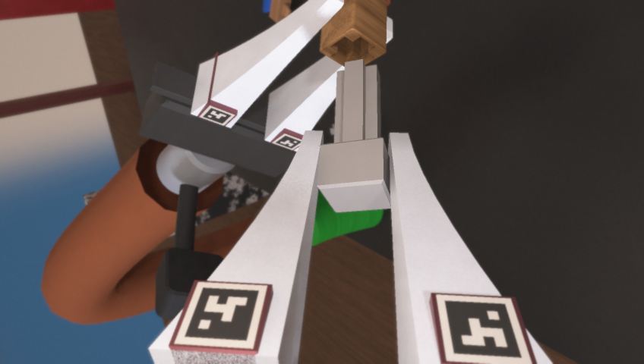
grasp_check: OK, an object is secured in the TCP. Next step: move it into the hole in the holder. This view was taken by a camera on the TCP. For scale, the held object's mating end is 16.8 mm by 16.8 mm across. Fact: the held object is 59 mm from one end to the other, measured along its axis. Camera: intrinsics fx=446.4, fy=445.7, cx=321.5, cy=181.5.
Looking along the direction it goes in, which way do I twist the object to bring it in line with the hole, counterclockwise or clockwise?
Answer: Twist it 31° counterclockwise.
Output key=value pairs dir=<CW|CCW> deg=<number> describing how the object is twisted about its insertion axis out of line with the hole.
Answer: dir=CW deg=31
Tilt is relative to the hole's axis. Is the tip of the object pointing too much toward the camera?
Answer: No
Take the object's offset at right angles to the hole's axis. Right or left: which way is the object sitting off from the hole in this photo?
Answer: right
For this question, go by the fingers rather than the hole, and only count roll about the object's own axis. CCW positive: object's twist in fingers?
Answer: +14°
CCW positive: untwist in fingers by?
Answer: -14°
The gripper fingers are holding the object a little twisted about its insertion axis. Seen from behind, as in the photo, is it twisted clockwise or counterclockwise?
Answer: Counterclockwise
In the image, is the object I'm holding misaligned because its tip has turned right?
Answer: No
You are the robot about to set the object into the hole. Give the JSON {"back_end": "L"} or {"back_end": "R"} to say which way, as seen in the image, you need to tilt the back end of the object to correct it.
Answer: {"back_end": "L"}
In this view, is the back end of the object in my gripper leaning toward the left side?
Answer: No
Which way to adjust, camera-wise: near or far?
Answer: Far.
